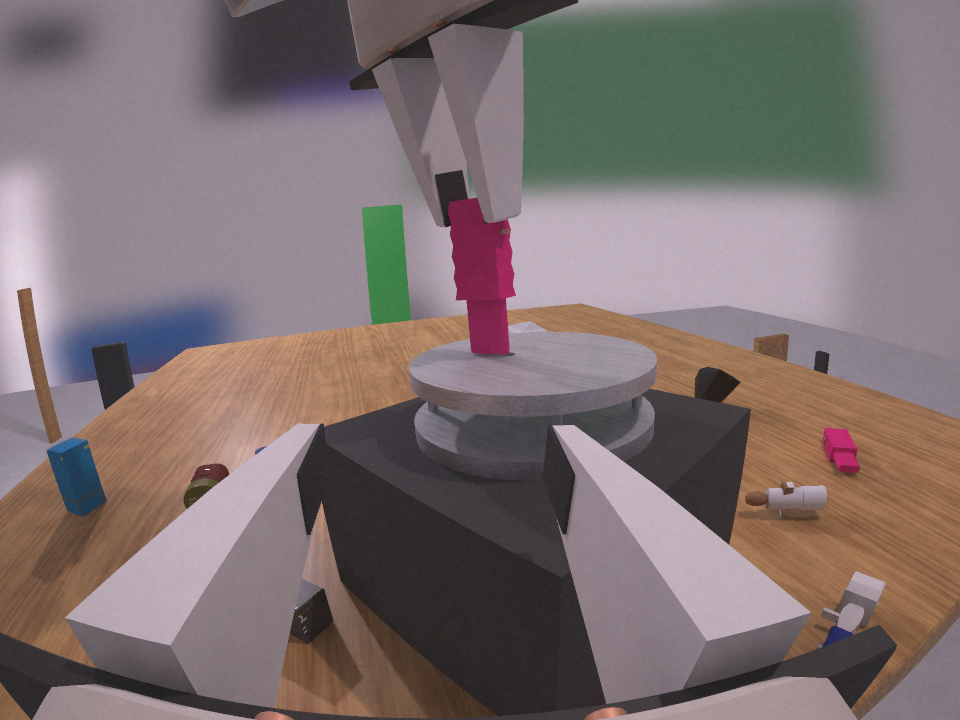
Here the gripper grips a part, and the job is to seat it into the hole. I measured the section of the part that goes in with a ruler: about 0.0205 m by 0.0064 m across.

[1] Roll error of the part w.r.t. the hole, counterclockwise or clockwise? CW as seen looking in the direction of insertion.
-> counterclockwise
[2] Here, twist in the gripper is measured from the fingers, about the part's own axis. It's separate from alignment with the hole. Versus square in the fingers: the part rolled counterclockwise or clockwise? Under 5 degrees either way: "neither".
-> counterclockwise
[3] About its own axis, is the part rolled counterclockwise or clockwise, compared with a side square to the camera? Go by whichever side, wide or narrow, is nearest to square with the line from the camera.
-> clockwise
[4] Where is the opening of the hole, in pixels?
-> (497, 352)
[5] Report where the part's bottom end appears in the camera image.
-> (490, 352)
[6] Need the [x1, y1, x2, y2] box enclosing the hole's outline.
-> [480, 348, 515, 356]
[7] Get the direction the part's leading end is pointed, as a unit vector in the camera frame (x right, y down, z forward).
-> [0.08, 0.97, 0.22]
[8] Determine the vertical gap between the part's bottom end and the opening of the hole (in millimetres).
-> 1.1 mm
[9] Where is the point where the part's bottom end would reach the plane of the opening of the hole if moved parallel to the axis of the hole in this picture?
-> (490, 354)
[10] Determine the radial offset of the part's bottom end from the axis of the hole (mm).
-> 5.0 mm
